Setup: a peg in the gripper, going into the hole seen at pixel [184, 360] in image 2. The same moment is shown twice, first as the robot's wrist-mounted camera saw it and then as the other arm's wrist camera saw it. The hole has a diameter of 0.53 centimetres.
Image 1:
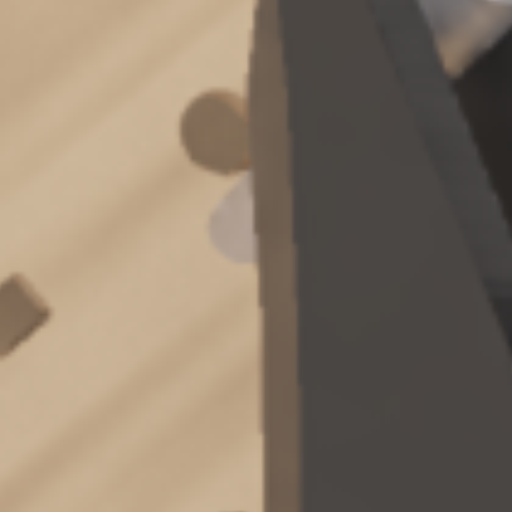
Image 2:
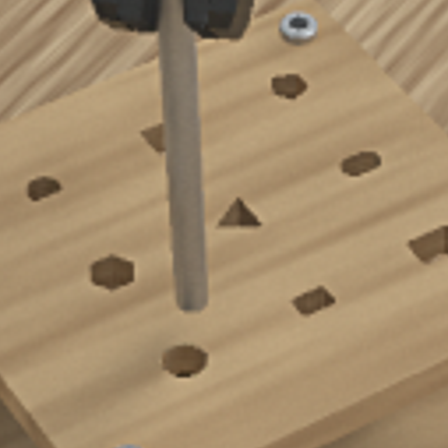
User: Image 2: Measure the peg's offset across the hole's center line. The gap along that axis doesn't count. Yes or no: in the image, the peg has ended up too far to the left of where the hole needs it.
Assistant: No

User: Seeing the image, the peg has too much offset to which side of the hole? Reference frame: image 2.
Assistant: The right

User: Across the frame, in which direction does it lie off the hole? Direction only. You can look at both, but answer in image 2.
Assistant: right

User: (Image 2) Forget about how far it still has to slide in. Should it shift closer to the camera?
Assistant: Yes

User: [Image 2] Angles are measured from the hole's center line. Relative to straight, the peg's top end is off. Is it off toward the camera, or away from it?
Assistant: toward

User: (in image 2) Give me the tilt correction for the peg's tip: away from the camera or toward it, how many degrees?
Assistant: Toward the camera, 8°

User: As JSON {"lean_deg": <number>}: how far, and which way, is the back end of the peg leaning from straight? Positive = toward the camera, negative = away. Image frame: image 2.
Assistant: {"lean_deg": 8}
